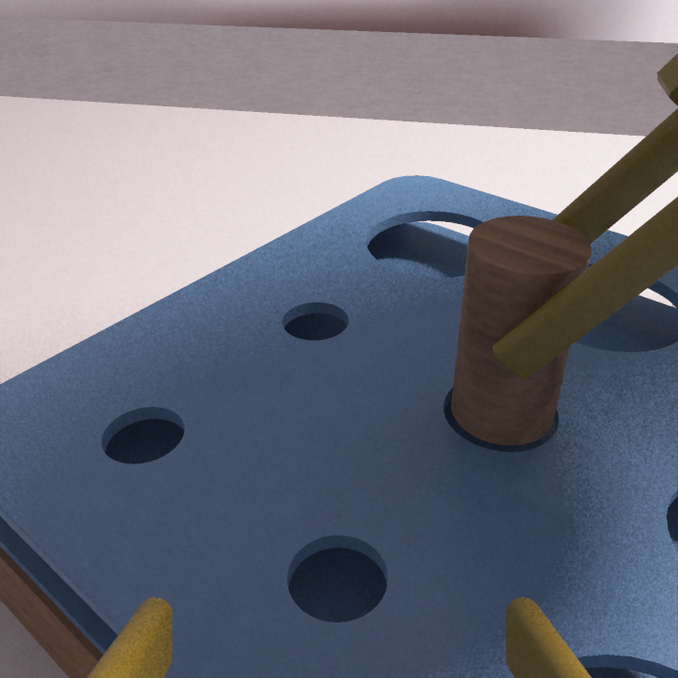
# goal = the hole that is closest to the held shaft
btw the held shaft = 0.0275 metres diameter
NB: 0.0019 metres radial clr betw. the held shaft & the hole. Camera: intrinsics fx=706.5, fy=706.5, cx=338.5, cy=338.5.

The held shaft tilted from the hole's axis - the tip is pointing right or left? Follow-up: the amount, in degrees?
Left, 0.1 deg

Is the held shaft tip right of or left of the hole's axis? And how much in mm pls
0 mm

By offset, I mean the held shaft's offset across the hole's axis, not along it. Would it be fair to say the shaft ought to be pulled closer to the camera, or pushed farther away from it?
pushed

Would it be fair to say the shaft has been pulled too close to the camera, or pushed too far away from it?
pulled

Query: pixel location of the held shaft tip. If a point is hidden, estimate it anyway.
[502, 409]

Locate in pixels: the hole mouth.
[500, 411]

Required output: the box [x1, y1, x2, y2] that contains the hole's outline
[443, 375, 558, 451]

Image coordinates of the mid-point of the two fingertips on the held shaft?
[504, 324]

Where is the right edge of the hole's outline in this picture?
[558, 421]

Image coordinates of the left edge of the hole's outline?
[444, 401]

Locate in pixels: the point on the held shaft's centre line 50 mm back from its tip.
[528, 248]

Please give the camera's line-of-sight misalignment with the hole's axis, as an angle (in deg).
48.8 deg

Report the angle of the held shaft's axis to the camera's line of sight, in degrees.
48.6 deg

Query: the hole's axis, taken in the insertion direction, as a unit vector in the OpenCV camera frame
[0.02, 0.81, 0.59]

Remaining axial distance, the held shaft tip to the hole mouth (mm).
2 mm

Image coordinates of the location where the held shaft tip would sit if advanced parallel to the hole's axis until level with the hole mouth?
[501, 413]
